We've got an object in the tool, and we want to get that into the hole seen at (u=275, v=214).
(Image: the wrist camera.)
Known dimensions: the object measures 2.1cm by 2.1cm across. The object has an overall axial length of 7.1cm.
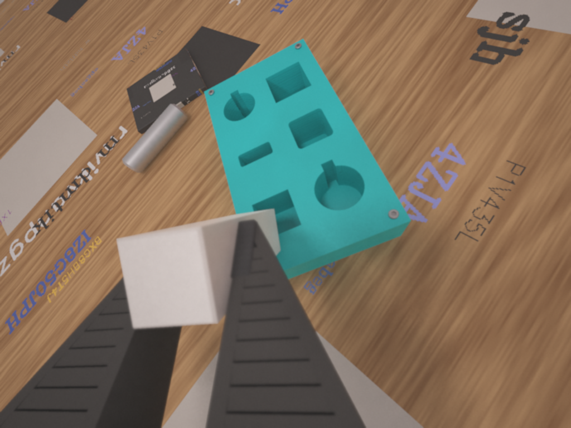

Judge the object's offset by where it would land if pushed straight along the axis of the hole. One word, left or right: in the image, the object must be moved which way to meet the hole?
right
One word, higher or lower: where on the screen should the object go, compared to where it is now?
higher
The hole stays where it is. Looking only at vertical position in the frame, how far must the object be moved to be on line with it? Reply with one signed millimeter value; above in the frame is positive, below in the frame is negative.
+10 mm
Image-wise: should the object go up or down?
Up
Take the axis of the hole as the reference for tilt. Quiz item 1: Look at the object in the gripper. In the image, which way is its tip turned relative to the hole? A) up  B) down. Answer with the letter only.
A
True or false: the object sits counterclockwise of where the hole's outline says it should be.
False.
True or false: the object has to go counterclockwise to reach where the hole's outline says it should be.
True.
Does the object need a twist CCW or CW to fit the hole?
It needs a 15° twist CCW.
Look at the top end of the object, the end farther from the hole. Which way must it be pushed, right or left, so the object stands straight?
Left
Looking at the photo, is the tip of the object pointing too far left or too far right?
It's pointing too far left.
